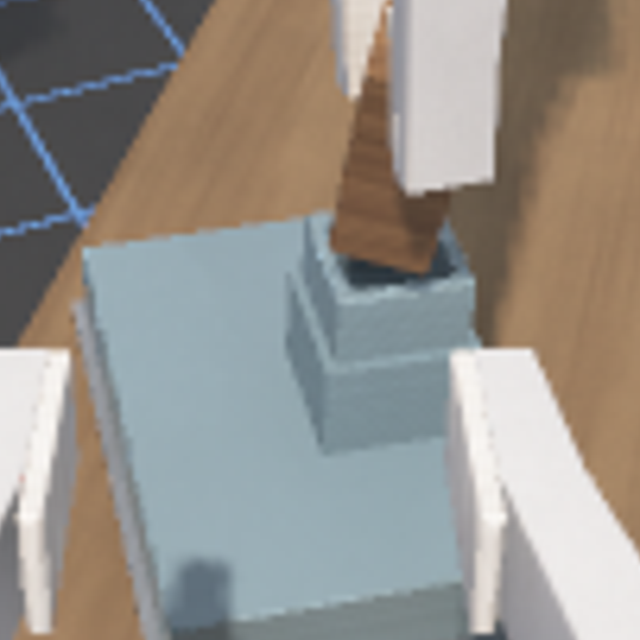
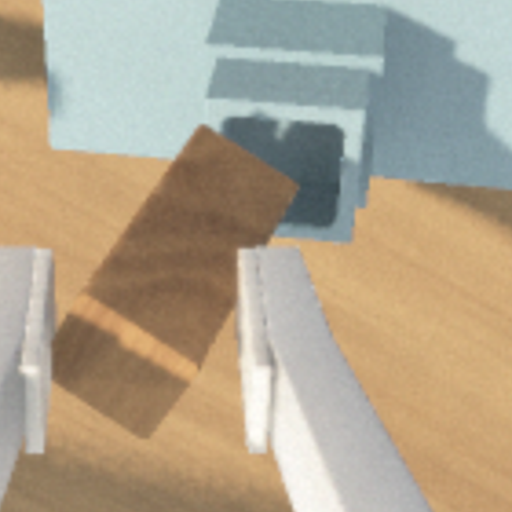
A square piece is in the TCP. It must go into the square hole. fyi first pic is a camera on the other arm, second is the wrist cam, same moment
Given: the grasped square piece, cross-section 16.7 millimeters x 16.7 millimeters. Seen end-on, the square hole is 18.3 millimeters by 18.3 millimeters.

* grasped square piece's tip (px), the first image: (386, 224)
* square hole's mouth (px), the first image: (388, 247)
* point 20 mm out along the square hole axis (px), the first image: (396, 152)
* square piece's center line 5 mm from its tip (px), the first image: (391, 204)
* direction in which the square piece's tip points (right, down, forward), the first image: [-0.10, 0.59, 0.80]
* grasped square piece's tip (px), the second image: (225, 192)
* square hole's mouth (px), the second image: (280, 174)
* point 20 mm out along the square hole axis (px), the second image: (267, 248)
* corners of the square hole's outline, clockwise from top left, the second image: (222, 116), (345, 126), (335, 229), (218, 218)
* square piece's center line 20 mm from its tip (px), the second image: (174, 272)
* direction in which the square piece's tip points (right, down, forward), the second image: [0.38, -0.55, 0.74]
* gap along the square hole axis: 0.0113 m
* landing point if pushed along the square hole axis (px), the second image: (234, 152)
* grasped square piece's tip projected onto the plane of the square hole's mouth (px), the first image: (382, 276)
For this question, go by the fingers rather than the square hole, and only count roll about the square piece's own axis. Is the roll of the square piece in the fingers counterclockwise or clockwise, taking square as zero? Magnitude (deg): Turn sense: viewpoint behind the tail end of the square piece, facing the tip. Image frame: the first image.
25° clockwise
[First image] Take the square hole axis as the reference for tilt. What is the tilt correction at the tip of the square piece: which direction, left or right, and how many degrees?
Right, 6°
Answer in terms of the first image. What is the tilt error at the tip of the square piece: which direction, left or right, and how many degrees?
Left, 6°
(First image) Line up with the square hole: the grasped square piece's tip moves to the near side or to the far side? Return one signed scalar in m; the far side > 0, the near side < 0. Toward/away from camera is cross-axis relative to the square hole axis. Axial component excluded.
0.0077
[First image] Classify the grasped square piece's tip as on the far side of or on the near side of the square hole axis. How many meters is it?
0.0077 m to the near side
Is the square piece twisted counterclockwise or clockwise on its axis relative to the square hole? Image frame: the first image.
clockwise
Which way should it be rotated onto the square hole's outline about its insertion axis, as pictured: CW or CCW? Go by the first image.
CCW
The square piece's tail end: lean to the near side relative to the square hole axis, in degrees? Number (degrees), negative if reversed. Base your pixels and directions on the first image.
11
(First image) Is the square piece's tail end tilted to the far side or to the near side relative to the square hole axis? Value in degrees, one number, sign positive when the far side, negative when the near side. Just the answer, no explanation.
-11
